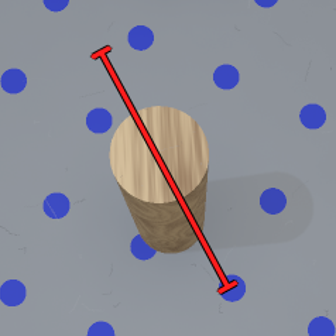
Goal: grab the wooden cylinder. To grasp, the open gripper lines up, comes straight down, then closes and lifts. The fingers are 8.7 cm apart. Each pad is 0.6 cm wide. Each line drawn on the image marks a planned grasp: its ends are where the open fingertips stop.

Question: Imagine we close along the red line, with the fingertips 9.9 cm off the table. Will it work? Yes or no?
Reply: Yes
